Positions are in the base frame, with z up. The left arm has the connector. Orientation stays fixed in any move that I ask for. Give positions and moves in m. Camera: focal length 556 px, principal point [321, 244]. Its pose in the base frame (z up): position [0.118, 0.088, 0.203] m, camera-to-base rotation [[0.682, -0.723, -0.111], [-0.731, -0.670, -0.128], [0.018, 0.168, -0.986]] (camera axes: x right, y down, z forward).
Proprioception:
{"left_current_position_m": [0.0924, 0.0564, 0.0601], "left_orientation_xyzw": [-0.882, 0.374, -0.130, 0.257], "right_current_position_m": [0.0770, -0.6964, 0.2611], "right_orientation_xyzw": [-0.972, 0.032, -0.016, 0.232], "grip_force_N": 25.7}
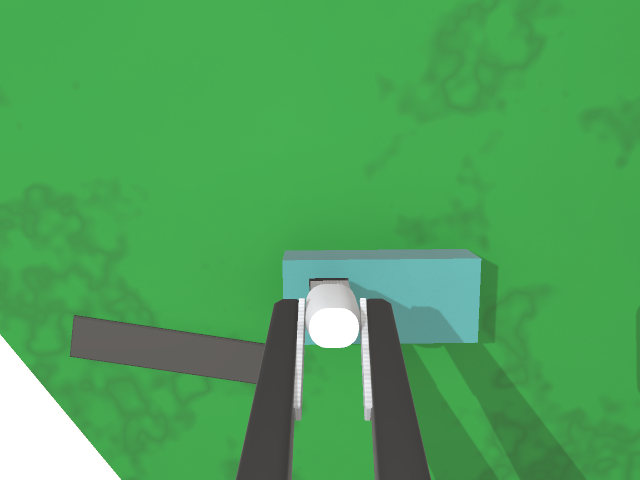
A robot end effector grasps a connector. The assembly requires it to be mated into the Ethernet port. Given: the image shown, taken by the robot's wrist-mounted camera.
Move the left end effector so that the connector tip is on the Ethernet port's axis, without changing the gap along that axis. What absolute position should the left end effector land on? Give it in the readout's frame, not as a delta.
[0.0923, 0.0564, 0.0601]
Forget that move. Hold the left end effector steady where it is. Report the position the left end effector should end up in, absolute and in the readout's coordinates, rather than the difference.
[0.0924, 0.0564, 0.0601]
